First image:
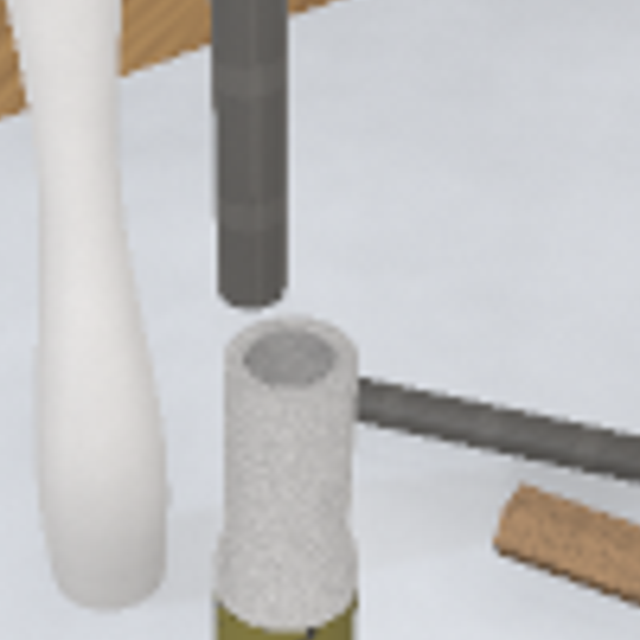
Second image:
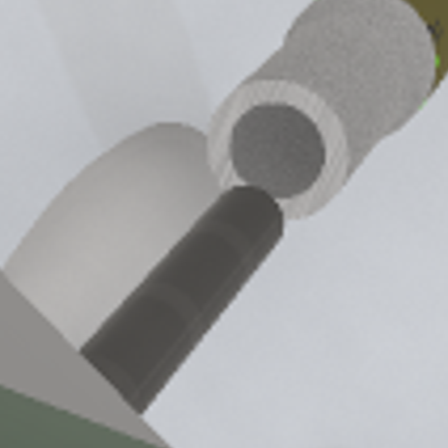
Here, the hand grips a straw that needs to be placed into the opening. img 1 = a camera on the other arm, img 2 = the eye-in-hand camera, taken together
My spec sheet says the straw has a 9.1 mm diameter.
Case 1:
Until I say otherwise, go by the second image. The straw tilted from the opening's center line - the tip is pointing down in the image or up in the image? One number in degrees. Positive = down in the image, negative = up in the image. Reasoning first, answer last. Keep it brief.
Tip at (248, 220)
30 mm back along its center line: (167, 315)
If it were straight, that would be at (167, 312)
The difference has a component of 3.0 px down in the image
At about 8.47 px/mm, that's 3.0 / 8.47 = 0.4 mm
Its back end leans asin(0.4 / 30) = 1° that way, so its tip points up in the image
Answer: -1

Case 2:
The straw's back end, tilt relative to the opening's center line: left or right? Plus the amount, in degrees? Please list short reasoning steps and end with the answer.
Tip at (248, 220)
30 mm back along its center line: (167, 315)
If it were straight, that would be at (167, 312)
The difference has a component of 0.1 px right
At about 8.77 px/mm, that's 0.1 / 8.77 = 0.0 mm
Its back end leans asin(0.0 / 30) = 0° that way
Answer: 0°

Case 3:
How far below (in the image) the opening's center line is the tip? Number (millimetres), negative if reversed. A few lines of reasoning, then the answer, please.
Tip at (248, 220), opening at (276, 151)
Gap along the axis ≈ 11.3 mm
Pushed straight in, it lands at (274, 191)
Its miss has a component of 40.2 px down in the image
Scale that way ≈ 7.52 px/mm
Offset = 40.2 / 7.52 = 5.3 mm
Answer: 5.3
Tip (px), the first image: (252, 288)
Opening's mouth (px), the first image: (290, 358)
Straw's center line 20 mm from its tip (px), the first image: (250, 160)
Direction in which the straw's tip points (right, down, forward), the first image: [0.11, 0.66, 0.75]
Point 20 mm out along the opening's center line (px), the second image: (229, 202)
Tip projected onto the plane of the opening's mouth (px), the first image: (252, 354)
